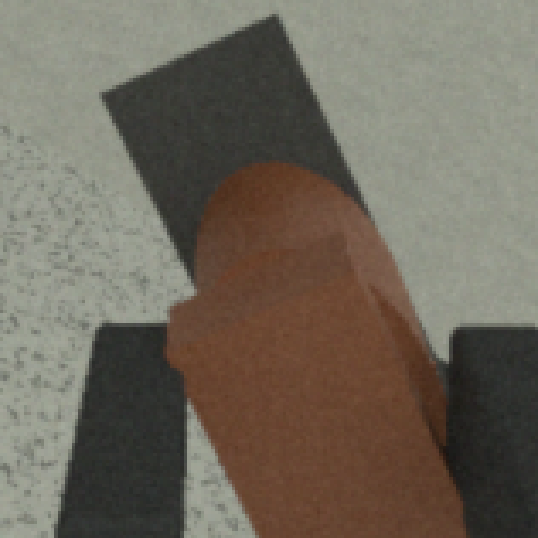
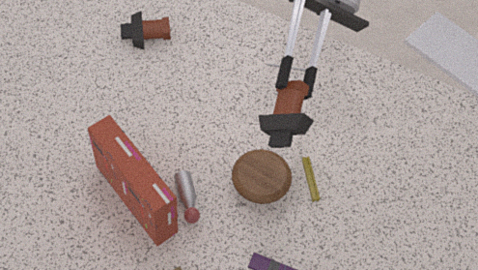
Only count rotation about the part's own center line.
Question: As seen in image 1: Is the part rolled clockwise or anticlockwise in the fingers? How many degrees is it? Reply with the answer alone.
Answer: 26° anticlockwise

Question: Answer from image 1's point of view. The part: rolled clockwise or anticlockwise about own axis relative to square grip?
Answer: Anticlockwise

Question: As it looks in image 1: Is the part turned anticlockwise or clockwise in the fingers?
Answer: Anticlockwise

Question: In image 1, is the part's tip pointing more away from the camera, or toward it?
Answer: Away

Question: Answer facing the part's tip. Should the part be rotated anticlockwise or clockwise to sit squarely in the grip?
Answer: Anticlockwise
